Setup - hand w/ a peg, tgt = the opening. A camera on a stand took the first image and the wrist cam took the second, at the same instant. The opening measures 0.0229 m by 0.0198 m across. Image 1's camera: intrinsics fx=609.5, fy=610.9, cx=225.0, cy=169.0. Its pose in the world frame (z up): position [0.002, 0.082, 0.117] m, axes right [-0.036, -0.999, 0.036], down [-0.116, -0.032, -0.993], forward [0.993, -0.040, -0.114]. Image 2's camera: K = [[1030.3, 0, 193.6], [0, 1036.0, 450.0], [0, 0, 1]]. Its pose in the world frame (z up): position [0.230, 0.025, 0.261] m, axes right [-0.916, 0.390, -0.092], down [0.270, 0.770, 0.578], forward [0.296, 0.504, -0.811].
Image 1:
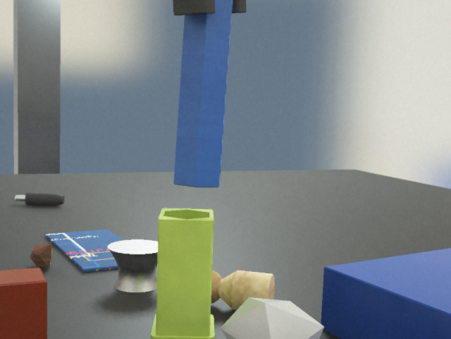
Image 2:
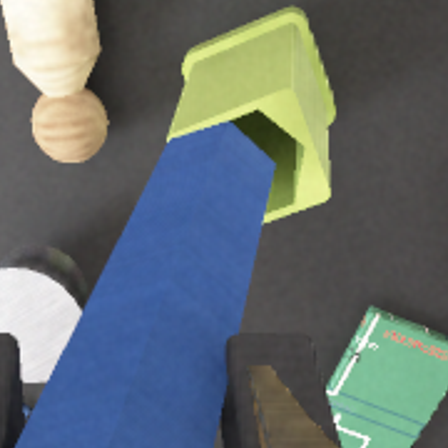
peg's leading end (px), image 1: (197, 184)
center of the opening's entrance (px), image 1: (186, 214)
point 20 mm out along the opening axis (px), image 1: (188, 168)
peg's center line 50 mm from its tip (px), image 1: (204, 70)
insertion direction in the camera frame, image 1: [-0.04, 0.99, 0.11]
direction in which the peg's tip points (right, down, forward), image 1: [-0.07, 0.99, 0.08]
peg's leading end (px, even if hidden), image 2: (216, 180)
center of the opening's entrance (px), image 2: (249, 168)
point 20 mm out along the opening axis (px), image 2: (243, 208)
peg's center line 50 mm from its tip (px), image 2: (174, 301)
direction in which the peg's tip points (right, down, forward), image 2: [0.14, -0.56, 0.82]
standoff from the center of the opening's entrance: 12.5 mm
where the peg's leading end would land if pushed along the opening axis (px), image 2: (221, 156)
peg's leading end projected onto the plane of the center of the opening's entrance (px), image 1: (196, 212)

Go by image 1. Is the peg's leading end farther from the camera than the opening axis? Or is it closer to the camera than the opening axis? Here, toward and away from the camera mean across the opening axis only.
farther

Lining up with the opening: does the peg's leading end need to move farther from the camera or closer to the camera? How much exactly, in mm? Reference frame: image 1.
closer, 4.0 mm

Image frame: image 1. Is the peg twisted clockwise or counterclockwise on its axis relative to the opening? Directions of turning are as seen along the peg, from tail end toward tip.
clockwise

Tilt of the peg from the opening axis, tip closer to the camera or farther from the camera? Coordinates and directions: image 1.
closer

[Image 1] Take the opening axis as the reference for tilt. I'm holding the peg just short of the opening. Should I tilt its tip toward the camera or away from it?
Away from the camera.

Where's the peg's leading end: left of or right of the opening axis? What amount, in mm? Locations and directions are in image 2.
left, 5.6 mm

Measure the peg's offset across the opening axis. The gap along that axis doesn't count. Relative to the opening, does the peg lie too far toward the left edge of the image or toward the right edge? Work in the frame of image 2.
It lies too far toward the left edge.
